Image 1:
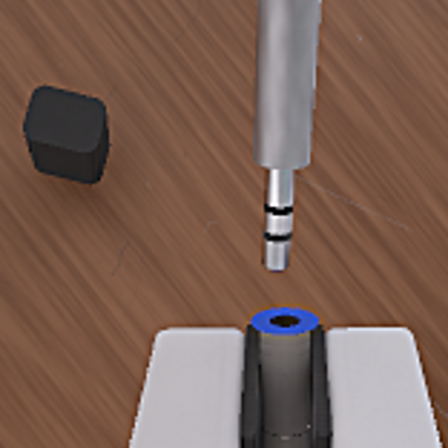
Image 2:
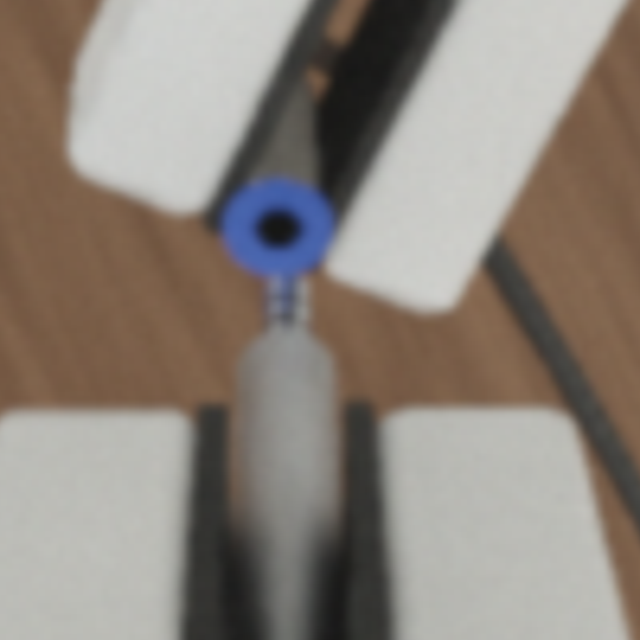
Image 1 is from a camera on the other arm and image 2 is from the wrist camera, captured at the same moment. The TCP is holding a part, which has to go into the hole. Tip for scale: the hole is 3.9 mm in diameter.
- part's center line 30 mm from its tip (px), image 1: (288, 18)
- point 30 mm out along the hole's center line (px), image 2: (284, 450)
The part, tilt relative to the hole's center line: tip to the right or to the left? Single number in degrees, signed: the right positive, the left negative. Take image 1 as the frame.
-3
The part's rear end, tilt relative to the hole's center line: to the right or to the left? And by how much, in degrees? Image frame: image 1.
right, 3°
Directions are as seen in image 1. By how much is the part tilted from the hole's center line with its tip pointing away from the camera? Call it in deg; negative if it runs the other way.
+5
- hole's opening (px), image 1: (284, 321)
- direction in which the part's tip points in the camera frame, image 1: [-0.07, 0.86, 0.51]
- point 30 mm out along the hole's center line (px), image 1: (282, 78)
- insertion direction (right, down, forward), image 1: [-0.01, 0.90, 0.43]
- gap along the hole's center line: 6.8 mm
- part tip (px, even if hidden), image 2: (285, 291)
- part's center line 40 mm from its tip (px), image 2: (286, 571)
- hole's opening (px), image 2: (278, 228)
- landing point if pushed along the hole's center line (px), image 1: (276, 317)
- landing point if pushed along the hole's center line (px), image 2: (284, 246)
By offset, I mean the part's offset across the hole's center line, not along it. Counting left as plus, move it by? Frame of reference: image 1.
-1.1 mm
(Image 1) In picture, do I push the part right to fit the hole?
Yes
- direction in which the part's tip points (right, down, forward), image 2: [-0.06, -0.48, 0.88]
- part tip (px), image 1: (275, 267)
